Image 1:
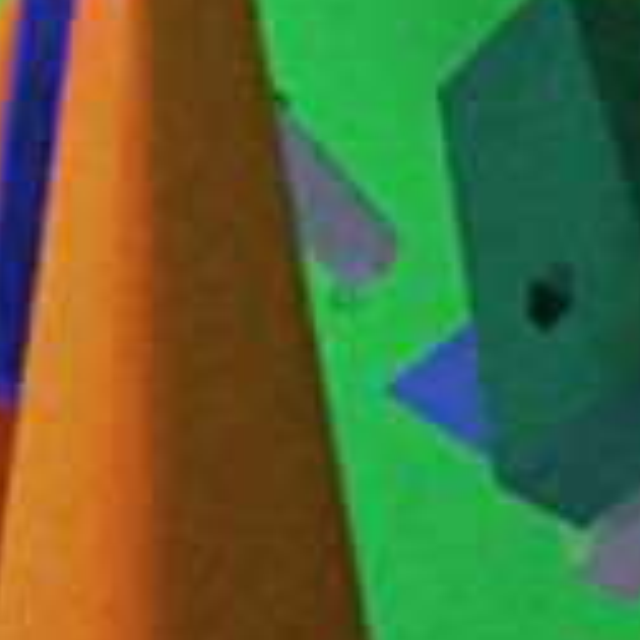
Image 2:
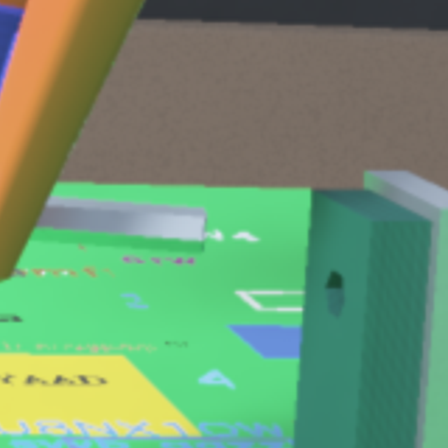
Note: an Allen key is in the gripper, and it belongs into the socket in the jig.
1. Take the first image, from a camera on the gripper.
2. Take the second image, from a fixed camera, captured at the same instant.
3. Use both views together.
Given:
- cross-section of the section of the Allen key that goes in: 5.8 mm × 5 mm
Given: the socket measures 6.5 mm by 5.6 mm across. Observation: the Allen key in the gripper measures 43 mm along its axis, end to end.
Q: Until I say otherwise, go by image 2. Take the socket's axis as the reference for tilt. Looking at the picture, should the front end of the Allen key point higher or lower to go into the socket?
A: higher
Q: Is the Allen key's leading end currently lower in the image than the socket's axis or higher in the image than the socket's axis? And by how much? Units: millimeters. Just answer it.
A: 8 mm higher
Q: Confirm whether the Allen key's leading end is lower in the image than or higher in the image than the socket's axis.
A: higher
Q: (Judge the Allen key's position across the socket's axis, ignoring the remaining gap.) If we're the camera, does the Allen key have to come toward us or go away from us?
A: away from us
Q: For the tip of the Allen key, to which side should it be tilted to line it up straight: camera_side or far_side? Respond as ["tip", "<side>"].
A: ["tip", "far_side"]
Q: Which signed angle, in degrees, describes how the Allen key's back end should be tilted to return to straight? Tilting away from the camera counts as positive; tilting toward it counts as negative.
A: -19°
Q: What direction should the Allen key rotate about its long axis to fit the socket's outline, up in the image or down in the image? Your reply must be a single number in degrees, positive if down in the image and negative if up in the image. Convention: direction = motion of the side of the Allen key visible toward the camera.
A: -13
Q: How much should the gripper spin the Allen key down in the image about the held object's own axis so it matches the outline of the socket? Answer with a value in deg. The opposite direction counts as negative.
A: -13
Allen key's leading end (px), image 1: (371, 260)
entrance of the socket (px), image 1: (550, 293)
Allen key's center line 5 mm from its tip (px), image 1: (331, 216)
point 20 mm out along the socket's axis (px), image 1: (343, 175)
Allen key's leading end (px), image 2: (205, 230)
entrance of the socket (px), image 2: (335, 293)
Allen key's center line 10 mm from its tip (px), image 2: (126, 224)
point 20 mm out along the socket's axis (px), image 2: (189, 294)
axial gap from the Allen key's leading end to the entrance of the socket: 18 mm
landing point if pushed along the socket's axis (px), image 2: (338, 231)
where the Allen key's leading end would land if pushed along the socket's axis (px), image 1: (573, 372)
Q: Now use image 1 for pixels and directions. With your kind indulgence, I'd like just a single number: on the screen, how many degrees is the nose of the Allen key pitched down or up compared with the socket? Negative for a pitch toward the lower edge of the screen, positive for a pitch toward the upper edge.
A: -16°
